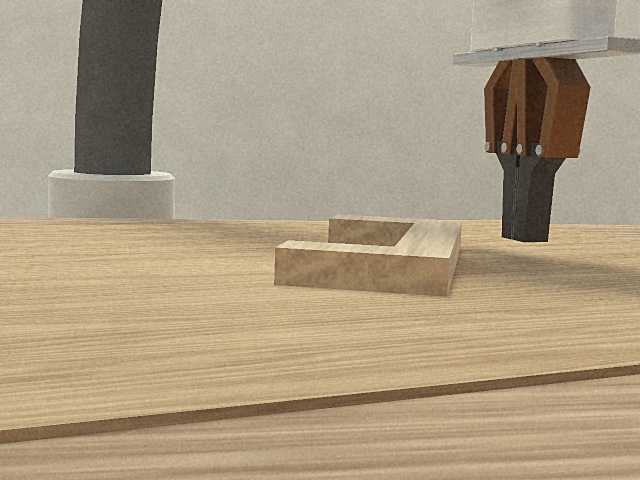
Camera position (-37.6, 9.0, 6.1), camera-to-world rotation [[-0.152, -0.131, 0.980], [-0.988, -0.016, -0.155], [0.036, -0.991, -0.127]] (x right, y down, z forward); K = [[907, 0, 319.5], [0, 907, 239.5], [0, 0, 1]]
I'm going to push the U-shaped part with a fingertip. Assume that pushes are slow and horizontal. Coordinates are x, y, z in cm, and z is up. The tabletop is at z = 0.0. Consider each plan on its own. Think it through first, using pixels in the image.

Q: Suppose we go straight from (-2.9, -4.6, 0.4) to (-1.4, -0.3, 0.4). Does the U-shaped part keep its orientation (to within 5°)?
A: Center of mass: (401, 249)
Path: (515, 271) to (403, 264)
Looking along the push, its line passes 2.5 cm left of the center of mass.
Pushing on the left turns it clockwise.
Answer: No

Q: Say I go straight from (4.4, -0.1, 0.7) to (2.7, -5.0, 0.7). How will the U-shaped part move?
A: Center of mass: (401, 249)
Path: (370, 239) to (481, 246)
Looking along the push, its line passes 3.0 cm left of the center of mass.
Pushing on the left turns it clockwise.
Answer: It slides, and turns clockwise by about 30° (seen from above).
